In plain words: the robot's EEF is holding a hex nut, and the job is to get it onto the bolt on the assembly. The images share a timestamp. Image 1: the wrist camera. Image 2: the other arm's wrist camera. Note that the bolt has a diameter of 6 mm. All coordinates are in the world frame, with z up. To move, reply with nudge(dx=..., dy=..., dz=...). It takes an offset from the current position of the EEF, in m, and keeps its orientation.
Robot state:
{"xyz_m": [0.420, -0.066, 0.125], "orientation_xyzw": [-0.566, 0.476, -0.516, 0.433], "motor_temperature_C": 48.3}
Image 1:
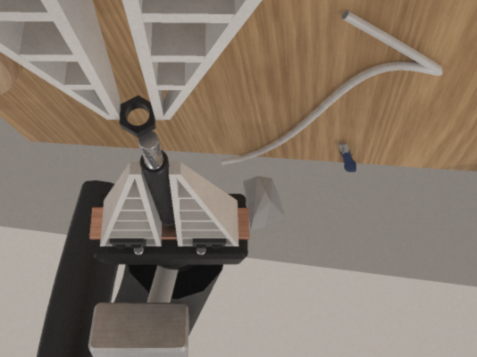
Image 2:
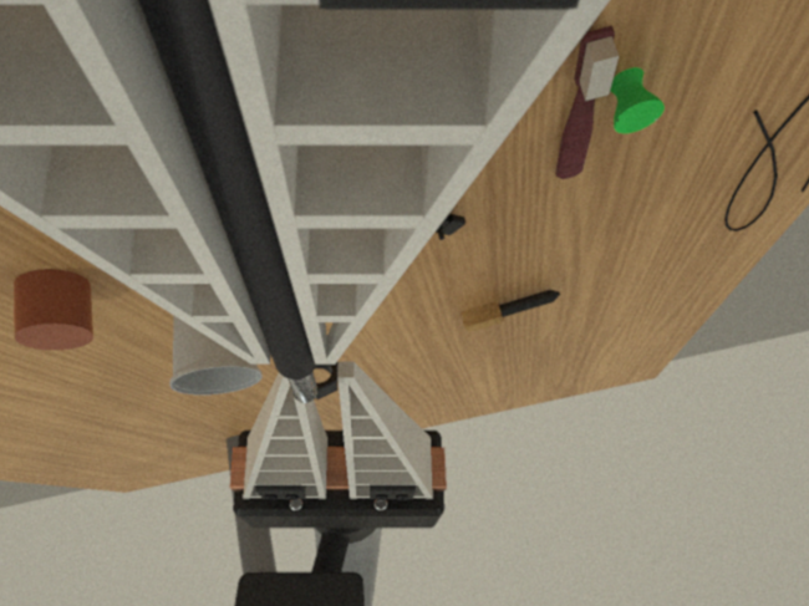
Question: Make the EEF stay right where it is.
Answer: nudge(dx=0.000, dy=0.000, dz=0.000)
